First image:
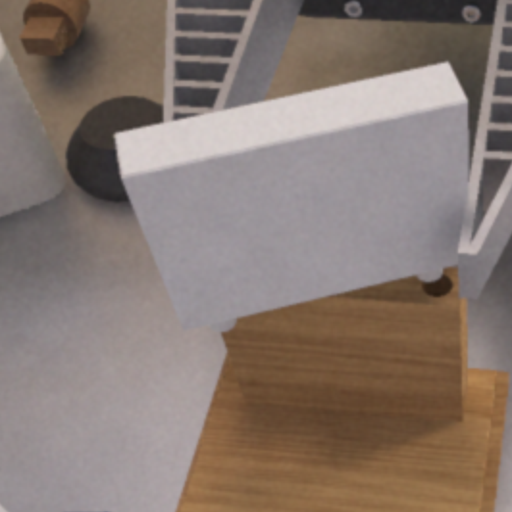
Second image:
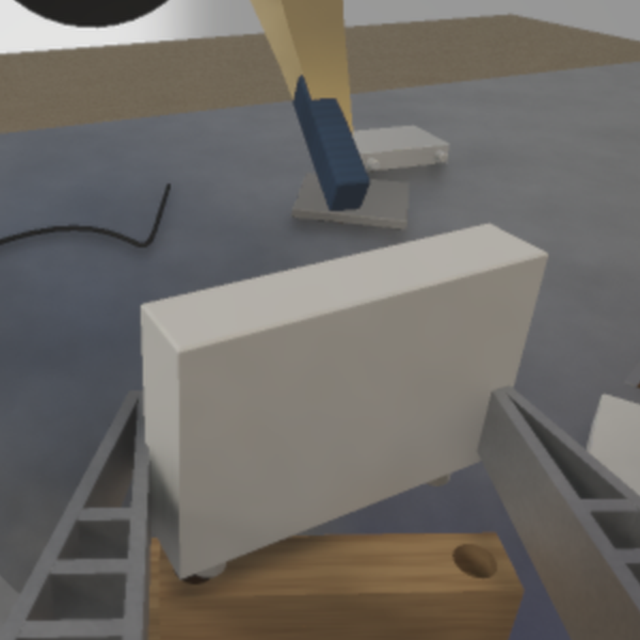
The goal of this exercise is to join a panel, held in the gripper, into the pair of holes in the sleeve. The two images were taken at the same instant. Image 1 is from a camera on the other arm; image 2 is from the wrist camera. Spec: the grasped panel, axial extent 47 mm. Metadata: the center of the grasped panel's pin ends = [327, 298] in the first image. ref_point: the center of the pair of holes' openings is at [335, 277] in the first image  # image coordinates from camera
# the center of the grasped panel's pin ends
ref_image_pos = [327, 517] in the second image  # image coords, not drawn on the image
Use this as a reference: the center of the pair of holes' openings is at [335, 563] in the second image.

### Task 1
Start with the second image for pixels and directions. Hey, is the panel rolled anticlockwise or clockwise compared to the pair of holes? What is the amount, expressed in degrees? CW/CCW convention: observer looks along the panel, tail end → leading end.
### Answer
anticlockwise, 24 deg
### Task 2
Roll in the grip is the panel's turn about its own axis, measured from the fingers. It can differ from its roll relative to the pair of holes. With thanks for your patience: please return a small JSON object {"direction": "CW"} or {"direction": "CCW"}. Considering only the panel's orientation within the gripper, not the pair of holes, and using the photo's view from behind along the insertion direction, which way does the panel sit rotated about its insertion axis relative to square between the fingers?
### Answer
{"direction": "CCW"}
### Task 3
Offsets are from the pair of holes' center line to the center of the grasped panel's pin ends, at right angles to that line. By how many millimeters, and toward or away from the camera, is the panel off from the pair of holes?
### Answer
7.6 mm away from the camera.
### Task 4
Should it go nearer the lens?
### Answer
Yes
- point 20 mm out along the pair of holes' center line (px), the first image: [323, 211]
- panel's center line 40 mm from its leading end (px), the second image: [352, 320]
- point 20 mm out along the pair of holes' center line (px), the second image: [348, 472]
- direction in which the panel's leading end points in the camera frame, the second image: [0.00, 0.88, 0.48]
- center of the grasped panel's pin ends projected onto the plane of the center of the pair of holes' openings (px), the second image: [326, 526]
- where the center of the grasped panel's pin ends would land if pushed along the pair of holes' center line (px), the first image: [328, 304]
